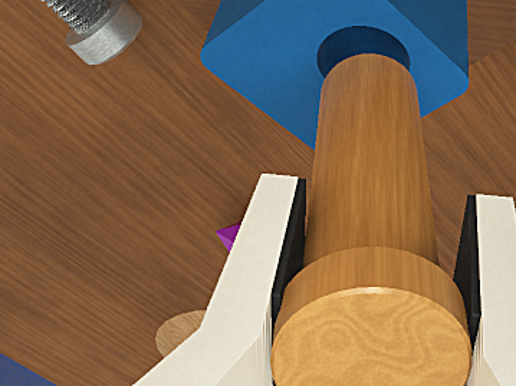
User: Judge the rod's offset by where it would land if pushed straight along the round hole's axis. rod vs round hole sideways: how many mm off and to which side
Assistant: 2 mm, right
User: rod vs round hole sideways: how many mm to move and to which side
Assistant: 2 mm, left
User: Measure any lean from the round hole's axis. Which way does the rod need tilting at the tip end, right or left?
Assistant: Right
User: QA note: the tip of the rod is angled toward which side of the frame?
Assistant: Left
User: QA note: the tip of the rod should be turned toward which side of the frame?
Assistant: Right
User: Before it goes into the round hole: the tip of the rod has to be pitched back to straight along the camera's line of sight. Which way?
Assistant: Toward the lens
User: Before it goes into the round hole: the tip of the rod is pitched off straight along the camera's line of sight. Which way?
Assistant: Away from the lens
